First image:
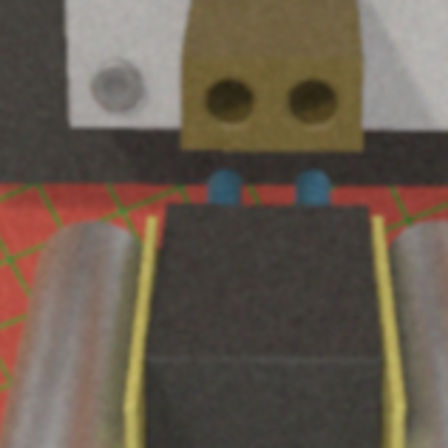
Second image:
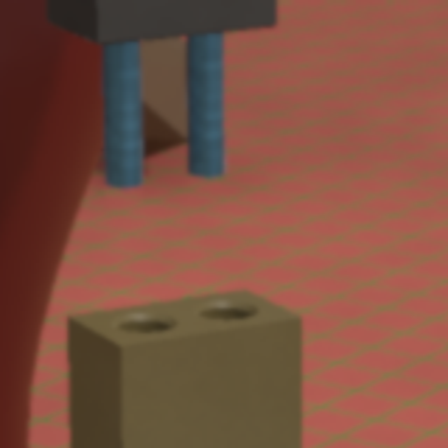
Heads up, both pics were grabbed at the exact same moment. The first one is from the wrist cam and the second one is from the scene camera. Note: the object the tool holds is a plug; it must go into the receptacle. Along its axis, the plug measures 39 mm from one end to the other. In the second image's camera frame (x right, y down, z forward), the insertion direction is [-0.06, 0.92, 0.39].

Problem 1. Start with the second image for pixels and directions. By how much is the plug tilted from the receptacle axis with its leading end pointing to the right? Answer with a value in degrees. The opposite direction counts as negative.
0
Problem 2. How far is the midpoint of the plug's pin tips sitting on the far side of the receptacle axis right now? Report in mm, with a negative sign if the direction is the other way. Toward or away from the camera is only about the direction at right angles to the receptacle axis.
3
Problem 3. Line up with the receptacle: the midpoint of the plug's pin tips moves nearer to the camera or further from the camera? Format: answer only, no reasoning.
Nearer
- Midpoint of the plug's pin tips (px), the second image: [165, 178]
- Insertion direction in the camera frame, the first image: [0.02, -0.30, 0.95]
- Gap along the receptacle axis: 11 mm
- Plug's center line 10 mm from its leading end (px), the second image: [163, 63]
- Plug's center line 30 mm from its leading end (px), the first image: [264, 350]
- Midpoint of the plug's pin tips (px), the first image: [269, 185]
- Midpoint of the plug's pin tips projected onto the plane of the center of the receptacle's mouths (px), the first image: [271, 137]
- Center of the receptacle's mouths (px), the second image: [185, 316]
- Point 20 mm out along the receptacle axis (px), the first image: [268, 190]
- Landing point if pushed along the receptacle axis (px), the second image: [166, 306]
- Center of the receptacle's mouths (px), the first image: [271, 104]
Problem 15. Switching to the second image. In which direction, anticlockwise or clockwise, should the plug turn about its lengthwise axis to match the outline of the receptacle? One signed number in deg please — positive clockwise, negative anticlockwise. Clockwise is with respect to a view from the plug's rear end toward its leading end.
0
